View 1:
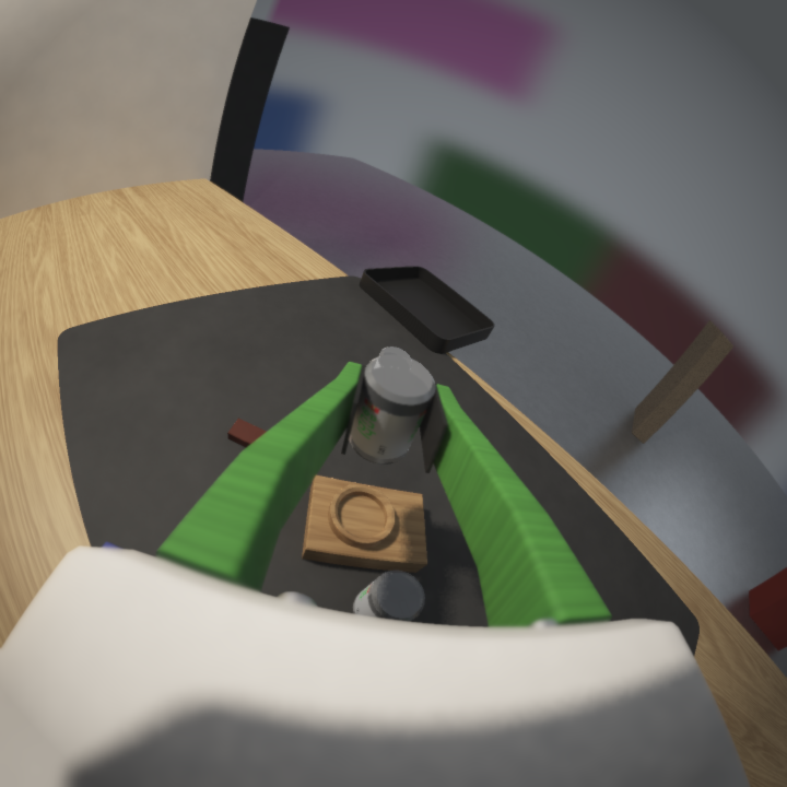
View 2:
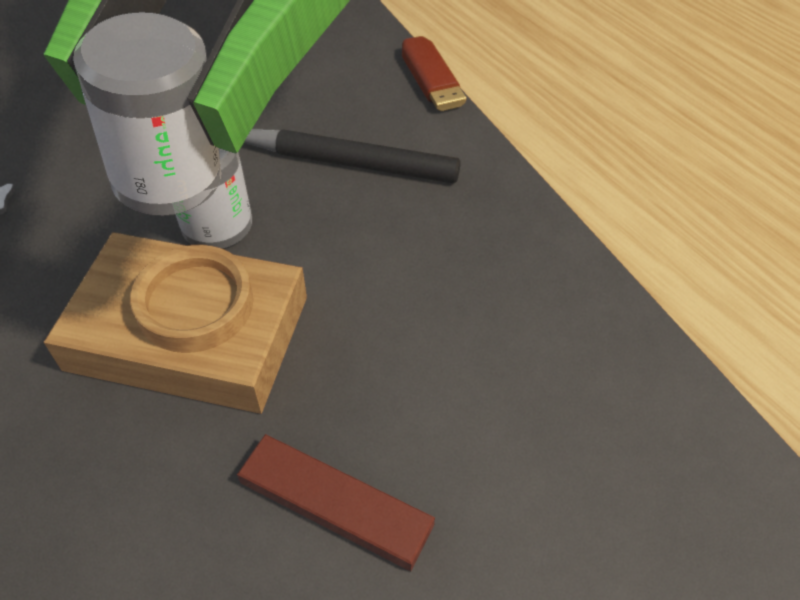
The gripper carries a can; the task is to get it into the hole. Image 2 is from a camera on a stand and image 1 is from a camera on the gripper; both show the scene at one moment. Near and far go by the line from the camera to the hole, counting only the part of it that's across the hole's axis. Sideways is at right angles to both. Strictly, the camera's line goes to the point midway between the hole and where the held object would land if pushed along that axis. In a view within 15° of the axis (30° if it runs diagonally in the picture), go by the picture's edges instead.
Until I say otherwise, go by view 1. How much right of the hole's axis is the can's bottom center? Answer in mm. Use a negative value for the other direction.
-11.5
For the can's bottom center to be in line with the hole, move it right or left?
right
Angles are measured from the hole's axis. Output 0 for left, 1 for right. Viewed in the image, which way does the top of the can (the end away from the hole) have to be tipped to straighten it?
1
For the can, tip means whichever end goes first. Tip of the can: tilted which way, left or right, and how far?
5.1° to the right
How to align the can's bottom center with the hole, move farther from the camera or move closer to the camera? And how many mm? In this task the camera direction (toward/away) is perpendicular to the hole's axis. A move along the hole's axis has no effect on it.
closer, 2.6 mm
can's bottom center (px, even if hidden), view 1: x=378, y=441
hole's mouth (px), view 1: x=363, y=512
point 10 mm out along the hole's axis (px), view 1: x=368, y=504
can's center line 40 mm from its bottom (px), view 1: x=401, y=377
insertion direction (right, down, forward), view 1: [-0.34, 0.68, 0.65]
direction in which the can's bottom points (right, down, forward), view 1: [-0.25, 0.71, 0.66]
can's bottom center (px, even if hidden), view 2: x=167, y=180
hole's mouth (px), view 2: x=190, y=288
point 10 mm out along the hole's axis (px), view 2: x=183, y=269
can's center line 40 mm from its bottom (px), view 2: x=140, y=52
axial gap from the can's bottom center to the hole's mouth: 57.3 mm
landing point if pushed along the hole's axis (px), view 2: x=209, y=310
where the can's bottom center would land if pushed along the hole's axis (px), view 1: x=348, y=499
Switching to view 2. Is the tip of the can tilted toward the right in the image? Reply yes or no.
no
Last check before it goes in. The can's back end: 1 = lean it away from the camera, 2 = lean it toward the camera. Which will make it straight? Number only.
1
